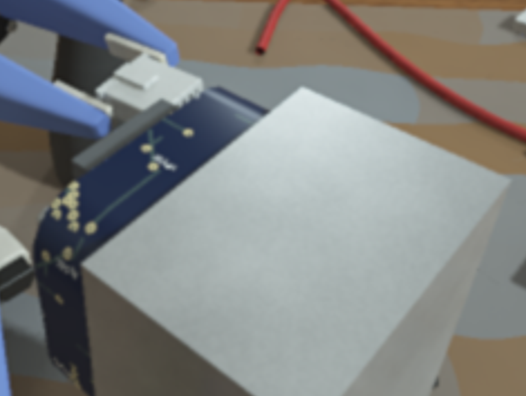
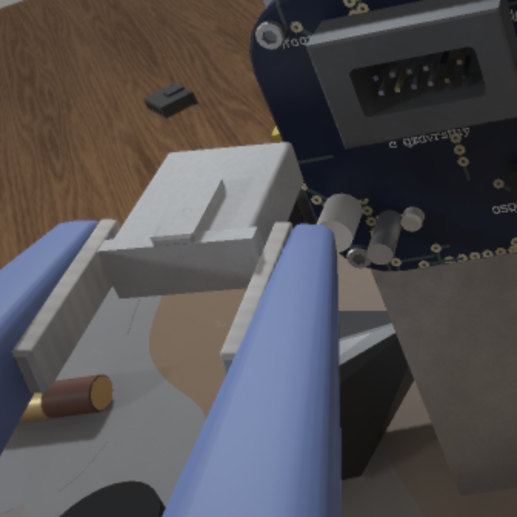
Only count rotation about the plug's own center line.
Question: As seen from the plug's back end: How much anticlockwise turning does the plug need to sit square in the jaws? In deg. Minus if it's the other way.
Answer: -7
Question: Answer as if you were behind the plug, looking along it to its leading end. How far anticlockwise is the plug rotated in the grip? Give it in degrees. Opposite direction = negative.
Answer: 7
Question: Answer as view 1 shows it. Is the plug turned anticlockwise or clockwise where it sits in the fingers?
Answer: clockwise
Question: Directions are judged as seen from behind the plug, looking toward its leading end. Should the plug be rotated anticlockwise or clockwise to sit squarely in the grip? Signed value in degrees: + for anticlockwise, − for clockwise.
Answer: -7
